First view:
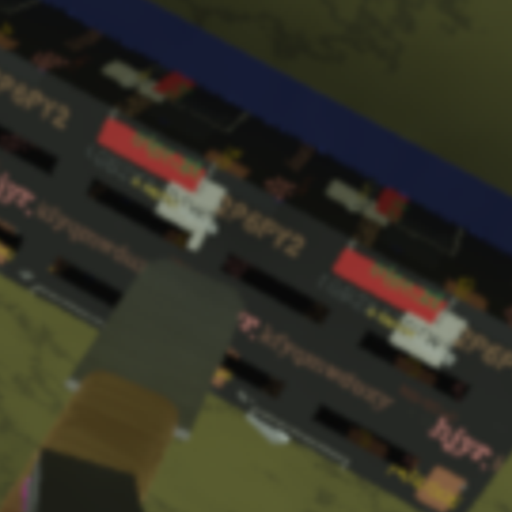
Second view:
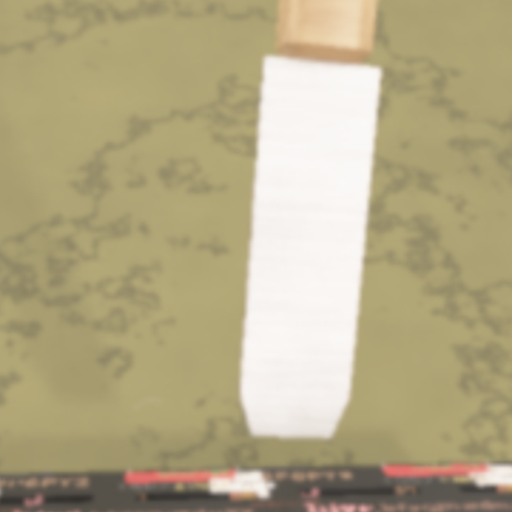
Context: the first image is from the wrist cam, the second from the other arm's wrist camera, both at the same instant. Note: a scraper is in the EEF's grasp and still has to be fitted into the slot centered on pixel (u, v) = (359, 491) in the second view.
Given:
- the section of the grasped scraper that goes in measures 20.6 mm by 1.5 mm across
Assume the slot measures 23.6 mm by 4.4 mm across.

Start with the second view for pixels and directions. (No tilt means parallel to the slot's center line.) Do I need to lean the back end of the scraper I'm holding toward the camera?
Yes.
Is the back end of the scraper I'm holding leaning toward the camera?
No.
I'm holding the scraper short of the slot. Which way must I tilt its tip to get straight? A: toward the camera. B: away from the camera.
B
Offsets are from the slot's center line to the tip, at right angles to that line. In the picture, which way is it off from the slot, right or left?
left
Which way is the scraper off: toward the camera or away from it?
Toward the camera, 3 mm.
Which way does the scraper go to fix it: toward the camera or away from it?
Away from the camera, 3 mm.
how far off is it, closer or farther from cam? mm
closer, 3 mm
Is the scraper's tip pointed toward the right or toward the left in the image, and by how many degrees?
Toward the left, 3.6°
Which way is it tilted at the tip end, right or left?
left
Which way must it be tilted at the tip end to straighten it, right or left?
right
